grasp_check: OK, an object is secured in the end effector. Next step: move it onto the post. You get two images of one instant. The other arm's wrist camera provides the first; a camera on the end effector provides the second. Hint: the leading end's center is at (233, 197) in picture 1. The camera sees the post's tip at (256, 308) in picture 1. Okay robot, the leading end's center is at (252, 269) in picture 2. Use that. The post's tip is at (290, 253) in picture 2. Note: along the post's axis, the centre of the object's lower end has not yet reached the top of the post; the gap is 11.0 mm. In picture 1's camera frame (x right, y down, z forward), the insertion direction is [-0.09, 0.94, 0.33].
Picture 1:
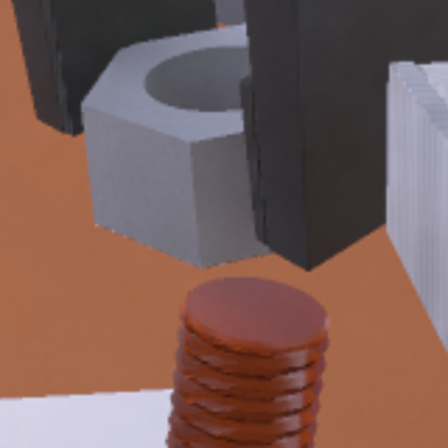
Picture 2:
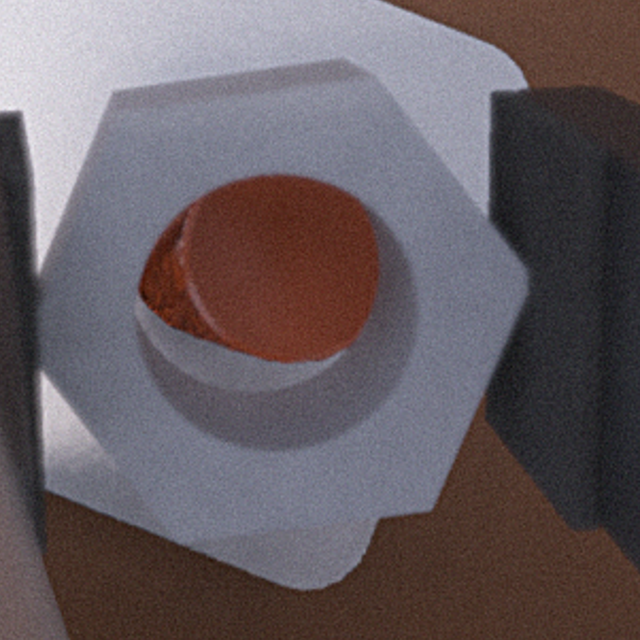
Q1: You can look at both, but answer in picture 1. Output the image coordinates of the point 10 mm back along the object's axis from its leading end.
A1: (227, 109)
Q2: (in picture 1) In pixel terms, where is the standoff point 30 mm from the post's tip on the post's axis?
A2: (290, 34)
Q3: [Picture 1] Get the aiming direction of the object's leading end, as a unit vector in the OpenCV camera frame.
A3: [0.09, 0.91, 0.40]
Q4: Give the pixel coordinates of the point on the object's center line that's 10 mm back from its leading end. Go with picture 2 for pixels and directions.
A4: (269, 300)
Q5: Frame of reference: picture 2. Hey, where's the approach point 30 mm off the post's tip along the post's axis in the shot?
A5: (381, 252)
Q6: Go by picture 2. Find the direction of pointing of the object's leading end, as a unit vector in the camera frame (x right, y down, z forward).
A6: [0.03, -0.11, 0.99]
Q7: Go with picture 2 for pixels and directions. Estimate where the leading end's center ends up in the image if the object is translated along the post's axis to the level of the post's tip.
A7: (230, 267)
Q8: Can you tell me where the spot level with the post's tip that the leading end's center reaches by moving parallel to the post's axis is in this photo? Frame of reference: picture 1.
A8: (222, 293)
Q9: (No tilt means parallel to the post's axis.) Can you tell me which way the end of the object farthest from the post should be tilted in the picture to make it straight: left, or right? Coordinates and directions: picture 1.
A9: Right
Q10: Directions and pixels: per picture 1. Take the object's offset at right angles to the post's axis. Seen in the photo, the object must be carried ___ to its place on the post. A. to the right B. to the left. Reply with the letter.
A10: A
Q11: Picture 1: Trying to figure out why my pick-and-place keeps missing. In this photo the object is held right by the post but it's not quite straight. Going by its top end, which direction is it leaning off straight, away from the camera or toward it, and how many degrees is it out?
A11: Toward the camera, 5°
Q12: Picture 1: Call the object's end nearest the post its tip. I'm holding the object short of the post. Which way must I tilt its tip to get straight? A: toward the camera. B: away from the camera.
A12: A
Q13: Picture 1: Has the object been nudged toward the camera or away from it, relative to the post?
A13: Away from it
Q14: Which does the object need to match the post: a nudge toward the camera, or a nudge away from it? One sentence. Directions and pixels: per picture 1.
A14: It needs a nudge toward the camera.
